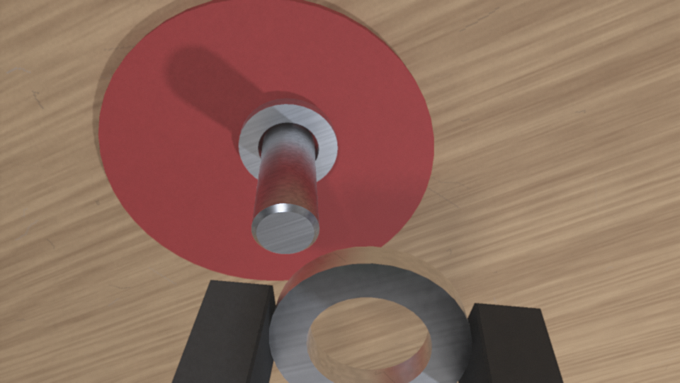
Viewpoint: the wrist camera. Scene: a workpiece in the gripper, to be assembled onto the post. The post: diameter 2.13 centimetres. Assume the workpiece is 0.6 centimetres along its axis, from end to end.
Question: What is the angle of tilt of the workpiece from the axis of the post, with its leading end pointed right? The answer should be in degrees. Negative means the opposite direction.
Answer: 9
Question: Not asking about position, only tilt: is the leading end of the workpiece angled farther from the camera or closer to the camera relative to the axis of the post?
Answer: Farther
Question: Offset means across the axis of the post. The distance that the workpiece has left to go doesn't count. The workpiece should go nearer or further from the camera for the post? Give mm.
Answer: Further, 12 mm.
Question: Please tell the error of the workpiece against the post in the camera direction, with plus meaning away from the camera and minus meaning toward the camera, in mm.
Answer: -12 mm
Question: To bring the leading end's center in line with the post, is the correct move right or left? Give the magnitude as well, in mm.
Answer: 20 mm left
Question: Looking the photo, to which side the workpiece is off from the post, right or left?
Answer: Right
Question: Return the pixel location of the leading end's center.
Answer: (368, 326)
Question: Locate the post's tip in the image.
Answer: (285, 233)
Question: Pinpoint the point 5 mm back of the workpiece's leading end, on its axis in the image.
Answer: (368, 344)
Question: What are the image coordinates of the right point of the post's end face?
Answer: (314, 232)
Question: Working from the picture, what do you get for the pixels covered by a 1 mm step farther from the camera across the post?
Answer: 2.4
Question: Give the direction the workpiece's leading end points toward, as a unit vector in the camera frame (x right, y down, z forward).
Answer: [0.07, -0.42, 0.91]
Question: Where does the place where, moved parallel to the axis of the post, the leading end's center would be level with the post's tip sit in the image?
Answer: (348, 199)
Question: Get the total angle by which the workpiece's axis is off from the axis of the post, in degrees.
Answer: 15
